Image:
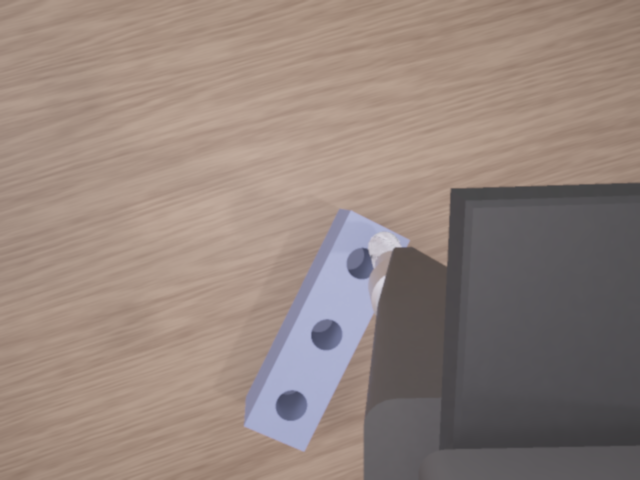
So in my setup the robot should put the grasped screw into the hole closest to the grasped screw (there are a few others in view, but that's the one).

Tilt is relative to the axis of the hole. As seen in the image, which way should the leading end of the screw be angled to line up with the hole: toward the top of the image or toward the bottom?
bottom
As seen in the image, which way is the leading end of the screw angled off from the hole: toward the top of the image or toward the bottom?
top
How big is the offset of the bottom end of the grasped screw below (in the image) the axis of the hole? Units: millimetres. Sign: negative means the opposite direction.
-8.2
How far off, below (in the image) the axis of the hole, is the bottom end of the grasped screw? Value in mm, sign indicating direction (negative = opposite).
-8.2
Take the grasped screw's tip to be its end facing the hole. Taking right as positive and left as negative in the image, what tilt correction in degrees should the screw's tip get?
-7°
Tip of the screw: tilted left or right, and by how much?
Right by 7°
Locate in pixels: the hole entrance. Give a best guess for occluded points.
(362, 263)
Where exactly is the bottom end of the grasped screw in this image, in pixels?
(383, 245)
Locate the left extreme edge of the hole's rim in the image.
(346, 263)
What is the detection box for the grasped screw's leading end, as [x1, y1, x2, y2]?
[368, 231, 399, 260]
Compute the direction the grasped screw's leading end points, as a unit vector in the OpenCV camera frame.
[0.01, -0.29, 0.96]
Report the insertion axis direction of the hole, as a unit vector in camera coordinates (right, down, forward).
[-0.11, -0.08, 0.99]
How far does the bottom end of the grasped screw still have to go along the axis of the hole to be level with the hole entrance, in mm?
Hard to tell from nearly end-on: roughly 1 to 22 mm. A side view would settle it.
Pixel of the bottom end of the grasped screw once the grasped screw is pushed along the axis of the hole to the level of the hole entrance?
(377, 243)
